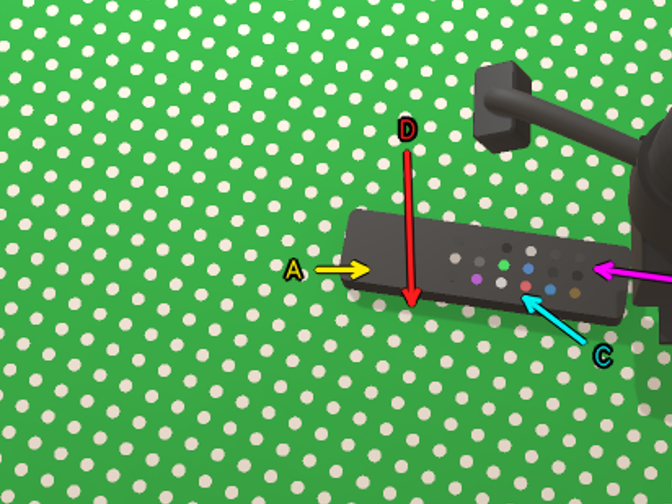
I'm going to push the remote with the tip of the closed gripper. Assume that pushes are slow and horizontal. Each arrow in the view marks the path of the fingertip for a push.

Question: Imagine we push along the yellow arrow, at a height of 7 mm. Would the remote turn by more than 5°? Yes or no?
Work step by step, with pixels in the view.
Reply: The push goes from (317, 269) to (366, 269).
In the view, it goes mostly right.
The center of mass is at (485, 267).
The push's line passes through the center of mass.
Pushing right, through the center of mass, slides it with almost no turn.
Answer: No
